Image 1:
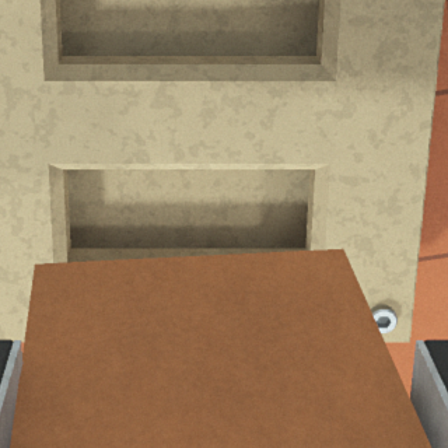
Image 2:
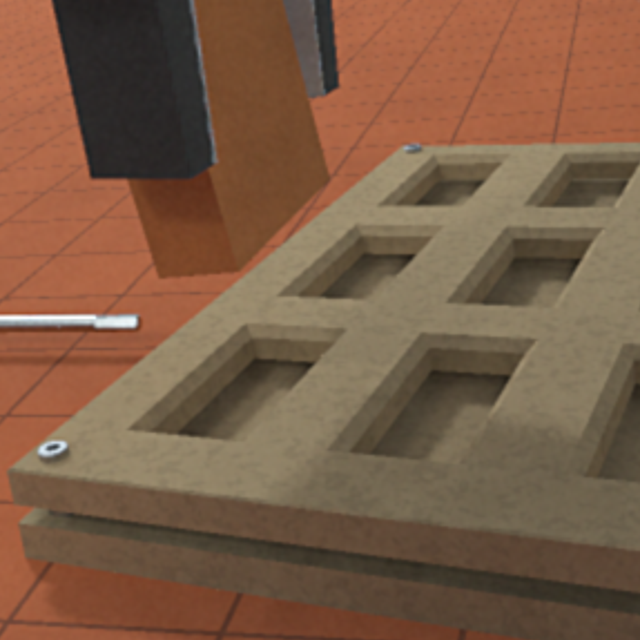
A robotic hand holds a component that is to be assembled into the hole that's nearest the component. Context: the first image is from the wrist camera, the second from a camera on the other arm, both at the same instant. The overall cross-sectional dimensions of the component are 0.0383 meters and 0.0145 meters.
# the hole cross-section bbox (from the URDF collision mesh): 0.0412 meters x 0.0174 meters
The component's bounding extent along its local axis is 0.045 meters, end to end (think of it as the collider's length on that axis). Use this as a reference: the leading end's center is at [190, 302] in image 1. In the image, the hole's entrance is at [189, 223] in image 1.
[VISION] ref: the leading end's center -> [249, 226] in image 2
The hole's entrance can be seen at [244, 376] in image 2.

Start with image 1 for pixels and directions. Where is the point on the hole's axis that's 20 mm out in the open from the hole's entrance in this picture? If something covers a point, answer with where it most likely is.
[191, 298]
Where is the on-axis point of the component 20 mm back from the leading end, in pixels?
[210, 440]
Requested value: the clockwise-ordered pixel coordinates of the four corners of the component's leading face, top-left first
[34, 263], [343, 248], [333, 337], [42, 354]
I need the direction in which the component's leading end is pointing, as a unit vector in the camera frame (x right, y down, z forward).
[-0.08, -0.38, 0.92]
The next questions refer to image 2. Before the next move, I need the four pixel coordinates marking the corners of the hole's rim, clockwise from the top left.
[142, 425], [250, 327], [334, 332], [237, 434]
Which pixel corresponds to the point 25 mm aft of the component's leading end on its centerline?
[208, 84]
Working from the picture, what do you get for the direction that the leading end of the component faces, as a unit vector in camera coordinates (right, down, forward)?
[0.27, 0.92, 0.30]
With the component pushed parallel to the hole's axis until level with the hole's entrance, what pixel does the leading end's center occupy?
[270, 377]
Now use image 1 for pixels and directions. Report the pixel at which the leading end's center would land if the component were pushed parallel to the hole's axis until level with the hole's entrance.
[187, 196]
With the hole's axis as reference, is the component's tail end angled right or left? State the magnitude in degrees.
Right, 4.4°
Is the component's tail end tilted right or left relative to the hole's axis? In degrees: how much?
Right, 4.4°
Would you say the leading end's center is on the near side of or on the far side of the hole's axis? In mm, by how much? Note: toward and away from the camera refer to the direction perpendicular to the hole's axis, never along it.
Near side, 5 mm
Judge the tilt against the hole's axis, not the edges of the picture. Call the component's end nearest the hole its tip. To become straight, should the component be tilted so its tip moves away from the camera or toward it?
It should be tilted so its tip moves away from the camera.
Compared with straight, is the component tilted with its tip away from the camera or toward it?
It's tilted with its tip toward the camera.
